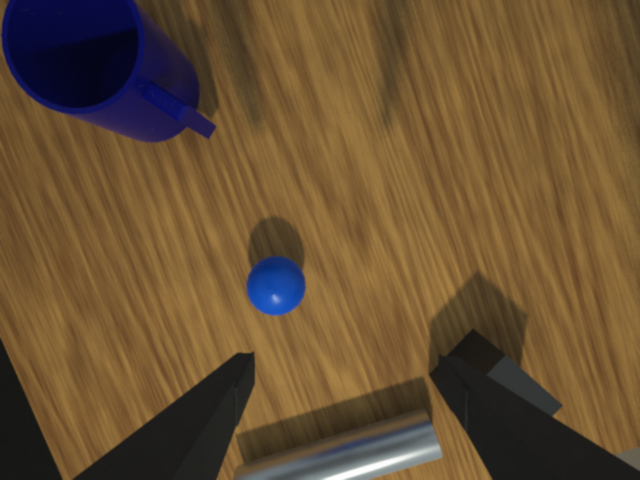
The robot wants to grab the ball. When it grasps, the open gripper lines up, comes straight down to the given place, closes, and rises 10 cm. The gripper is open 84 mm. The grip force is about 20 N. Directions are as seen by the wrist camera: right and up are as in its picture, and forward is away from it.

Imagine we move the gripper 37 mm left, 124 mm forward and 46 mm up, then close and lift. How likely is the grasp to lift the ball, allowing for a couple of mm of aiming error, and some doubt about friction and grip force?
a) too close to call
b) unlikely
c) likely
a

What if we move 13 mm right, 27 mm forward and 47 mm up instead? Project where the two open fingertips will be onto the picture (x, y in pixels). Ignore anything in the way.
(287, 261) and (444, 263)

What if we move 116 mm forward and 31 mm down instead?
(281, 354) and (388, 355)

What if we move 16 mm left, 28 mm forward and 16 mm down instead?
(235, 377) and (390, 380)

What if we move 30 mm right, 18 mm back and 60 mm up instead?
(320, 237) and (527, 239)

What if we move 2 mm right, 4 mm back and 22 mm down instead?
(258, 419) and (446, 423)
